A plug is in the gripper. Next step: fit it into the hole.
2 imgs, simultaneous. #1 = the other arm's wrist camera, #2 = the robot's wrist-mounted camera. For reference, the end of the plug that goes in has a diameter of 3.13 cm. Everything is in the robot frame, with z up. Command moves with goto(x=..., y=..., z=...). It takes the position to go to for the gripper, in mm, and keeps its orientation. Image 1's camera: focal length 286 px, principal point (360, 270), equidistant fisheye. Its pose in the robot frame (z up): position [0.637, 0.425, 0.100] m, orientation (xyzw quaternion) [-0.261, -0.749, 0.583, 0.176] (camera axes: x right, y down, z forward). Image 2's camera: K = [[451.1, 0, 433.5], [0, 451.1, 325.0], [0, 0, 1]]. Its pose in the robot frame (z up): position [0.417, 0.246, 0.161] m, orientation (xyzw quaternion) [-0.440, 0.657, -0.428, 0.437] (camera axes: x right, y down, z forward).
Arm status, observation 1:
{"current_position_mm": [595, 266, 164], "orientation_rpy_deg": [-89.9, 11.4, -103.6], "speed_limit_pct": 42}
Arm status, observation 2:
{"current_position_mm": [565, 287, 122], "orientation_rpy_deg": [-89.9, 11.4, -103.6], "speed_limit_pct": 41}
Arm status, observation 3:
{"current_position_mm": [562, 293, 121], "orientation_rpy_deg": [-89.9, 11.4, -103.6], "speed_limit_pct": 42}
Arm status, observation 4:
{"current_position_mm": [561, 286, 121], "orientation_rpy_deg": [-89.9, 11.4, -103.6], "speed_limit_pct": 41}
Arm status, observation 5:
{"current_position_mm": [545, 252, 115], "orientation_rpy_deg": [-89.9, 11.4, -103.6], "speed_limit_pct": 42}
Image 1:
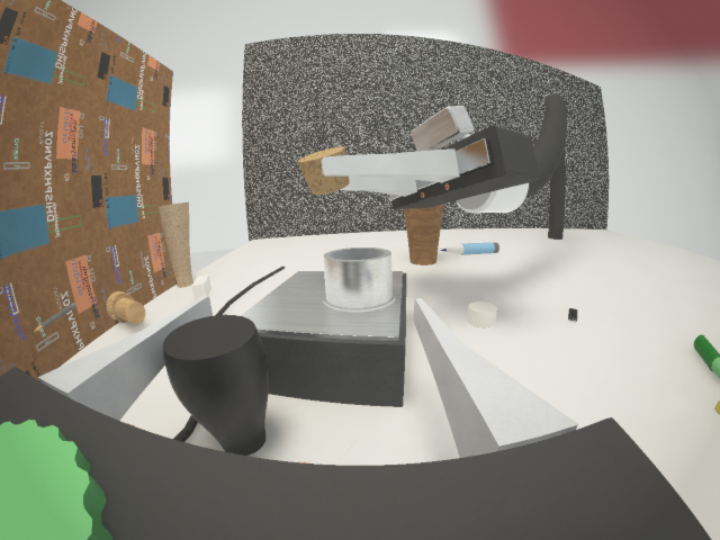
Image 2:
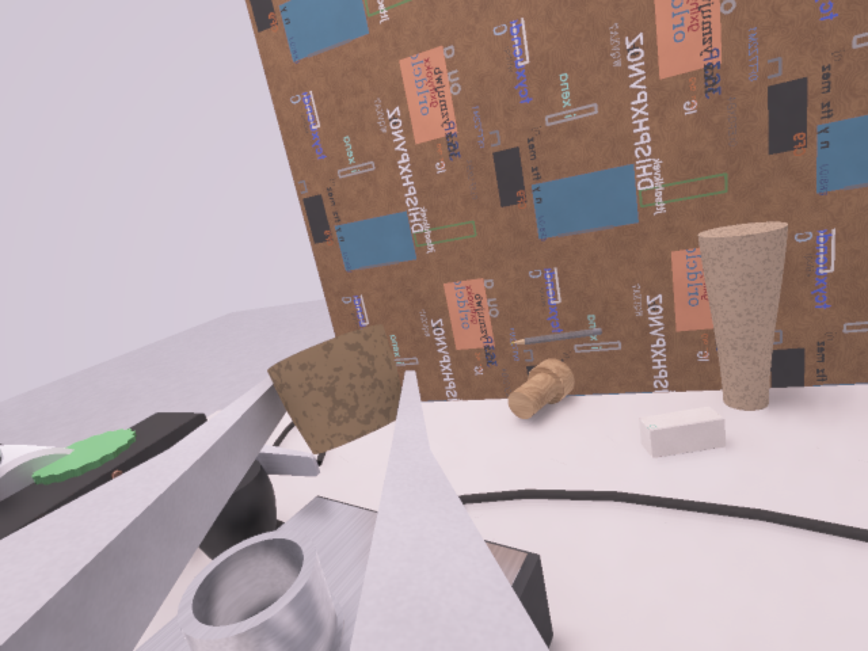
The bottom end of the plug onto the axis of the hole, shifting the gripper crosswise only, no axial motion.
goto(x=555, y=295, z=115)

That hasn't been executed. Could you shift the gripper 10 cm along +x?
goto(x=645, y=252, z=115)
